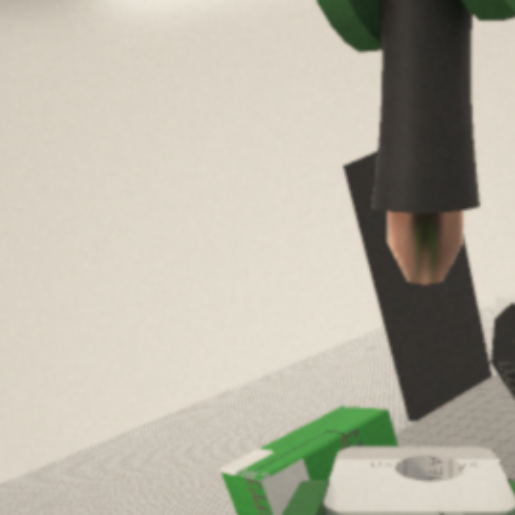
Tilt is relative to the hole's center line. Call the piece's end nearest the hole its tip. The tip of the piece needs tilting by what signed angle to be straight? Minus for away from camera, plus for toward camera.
+11°

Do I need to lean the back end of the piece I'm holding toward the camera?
No.

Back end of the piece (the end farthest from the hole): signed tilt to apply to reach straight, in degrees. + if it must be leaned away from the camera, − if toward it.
11°

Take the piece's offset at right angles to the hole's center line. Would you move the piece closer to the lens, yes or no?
No

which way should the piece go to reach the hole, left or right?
right
